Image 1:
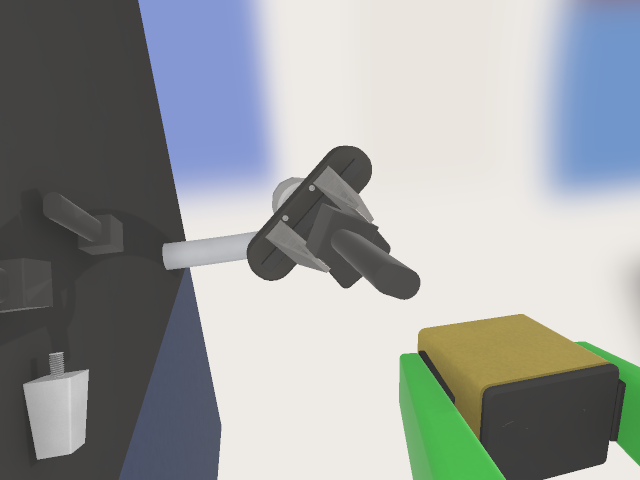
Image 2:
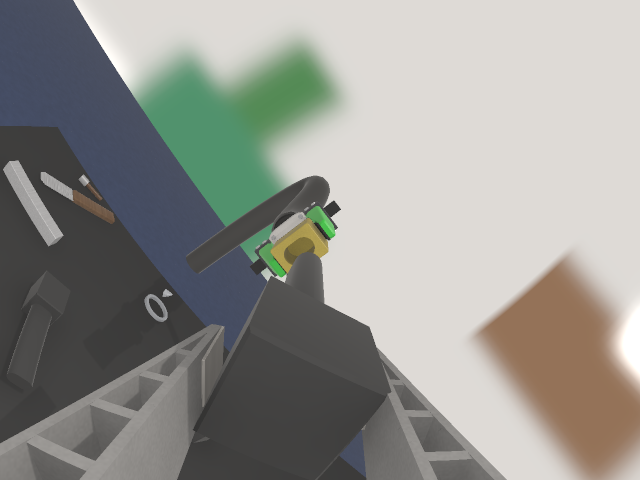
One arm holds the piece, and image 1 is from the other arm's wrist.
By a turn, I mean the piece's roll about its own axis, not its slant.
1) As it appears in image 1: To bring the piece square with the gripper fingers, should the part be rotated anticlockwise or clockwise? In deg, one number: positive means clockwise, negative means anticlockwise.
20.8
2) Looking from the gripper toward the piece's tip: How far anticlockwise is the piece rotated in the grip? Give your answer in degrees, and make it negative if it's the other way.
-20.8
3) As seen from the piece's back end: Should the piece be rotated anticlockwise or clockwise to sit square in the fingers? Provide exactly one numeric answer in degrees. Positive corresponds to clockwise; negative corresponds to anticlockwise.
-20.8
